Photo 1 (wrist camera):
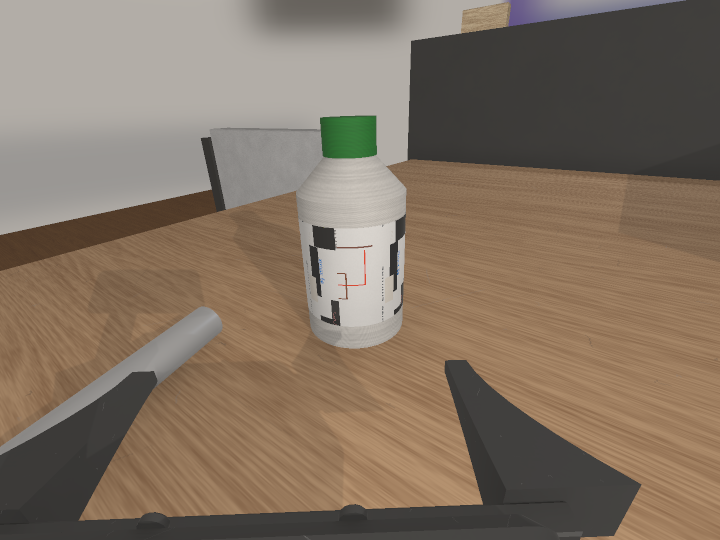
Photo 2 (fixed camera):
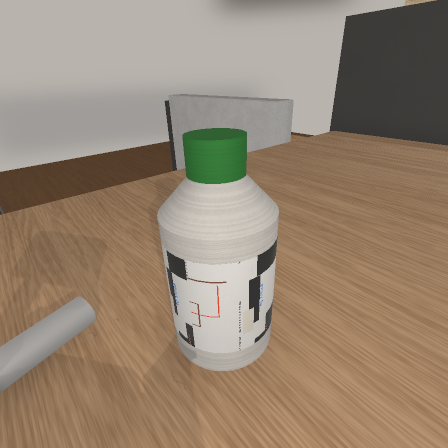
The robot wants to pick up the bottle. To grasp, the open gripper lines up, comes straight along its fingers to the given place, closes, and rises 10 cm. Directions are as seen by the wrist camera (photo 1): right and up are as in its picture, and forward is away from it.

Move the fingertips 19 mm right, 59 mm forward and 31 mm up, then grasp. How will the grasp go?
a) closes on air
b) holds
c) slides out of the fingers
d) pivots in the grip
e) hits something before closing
a
